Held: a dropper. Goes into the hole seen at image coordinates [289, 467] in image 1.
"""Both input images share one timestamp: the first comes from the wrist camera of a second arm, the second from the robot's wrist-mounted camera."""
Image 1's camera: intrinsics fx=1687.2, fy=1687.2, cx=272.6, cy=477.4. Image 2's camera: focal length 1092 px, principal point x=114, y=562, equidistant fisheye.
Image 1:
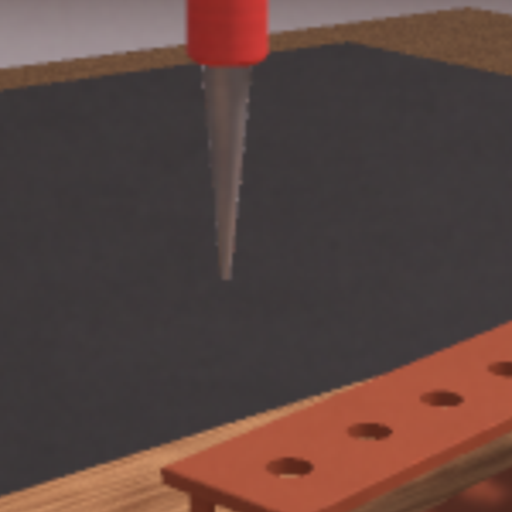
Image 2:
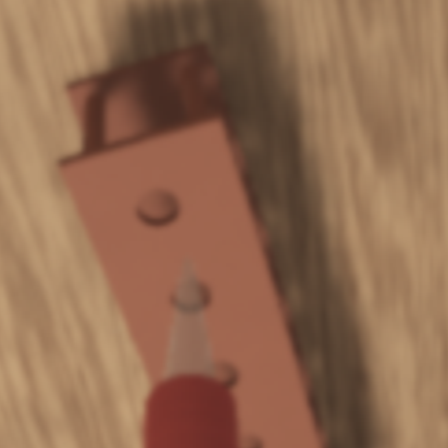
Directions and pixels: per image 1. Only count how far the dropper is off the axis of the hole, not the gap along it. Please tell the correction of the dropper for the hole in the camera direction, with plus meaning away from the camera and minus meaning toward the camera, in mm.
+2.1 mm
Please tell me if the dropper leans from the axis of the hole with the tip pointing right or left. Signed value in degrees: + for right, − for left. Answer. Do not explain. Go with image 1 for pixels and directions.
-1
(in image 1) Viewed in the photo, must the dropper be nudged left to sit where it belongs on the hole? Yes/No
No
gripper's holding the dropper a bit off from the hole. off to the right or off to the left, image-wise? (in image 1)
to the left
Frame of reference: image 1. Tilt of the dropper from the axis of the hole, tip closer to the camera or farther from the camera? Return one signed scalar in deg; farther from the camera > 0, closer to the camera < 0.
2
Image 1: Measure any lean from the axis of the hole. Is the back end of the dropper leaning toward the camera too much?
Yes
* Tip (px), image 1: x=225, y=277
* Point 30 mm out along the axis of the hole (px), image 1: x=290, y=317
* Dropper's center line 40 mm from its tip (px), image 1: x=227, y=53
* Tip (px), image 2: x=187, y=261
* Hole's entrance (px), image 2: x=158, y=208
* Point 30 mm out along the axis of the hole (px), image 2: x=163, y=288
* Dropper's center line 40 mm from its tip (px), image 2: x=190, y=409
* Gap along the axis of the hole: 0.0382 m
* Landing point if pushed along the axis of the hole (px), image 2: x=177, y=160
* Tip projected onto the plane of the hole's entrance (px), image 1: x=227, y=472
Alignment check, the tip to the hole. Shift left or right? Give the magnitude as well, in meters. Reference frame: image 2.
Left, 0.0048 m
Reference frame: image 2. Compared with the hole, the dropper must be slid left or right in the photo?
Left
